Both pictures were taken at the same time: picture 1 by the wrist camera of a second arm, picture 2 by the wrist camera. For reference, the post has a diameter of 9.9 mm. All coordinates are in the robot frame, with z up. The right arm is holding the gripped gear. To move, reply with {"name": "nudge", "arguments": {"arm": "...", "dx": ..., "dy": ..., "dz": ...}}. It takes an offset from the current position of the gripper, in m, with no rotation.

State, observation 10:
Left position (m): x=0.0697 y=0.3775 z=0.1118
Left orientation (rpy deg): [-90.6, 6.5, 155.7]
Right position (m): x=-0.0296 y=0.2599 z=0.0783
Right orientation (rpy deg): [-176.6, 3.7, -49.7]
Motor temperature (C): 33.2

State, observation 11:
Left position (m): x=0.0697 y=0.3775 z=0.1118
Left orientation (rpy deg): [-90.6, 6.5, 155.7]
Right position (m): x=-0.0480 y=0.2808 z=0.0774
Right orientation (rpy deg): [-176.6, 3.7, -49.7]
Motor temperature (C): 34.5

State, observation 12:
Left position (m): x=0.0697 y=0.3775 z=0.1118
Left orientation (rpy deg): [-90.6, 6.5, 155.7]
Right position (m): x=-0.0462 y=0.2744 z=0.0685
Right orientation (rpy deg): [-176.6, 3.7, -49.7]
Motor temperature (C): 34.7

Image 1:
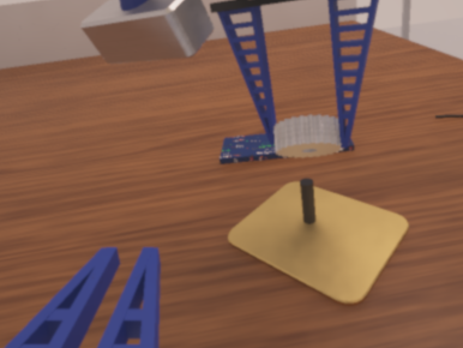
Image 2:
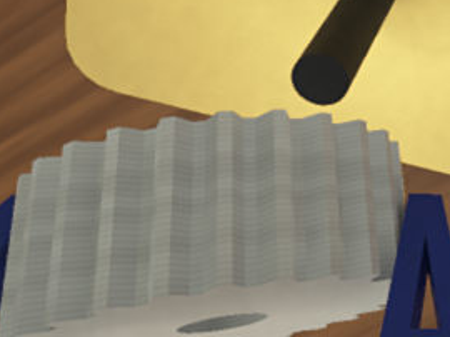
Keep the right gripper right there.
{"name": "nudge", "arguments": {"arm": "right", "dx": 0.0000, "dy": 0.0000, "dz": 0.0000}}
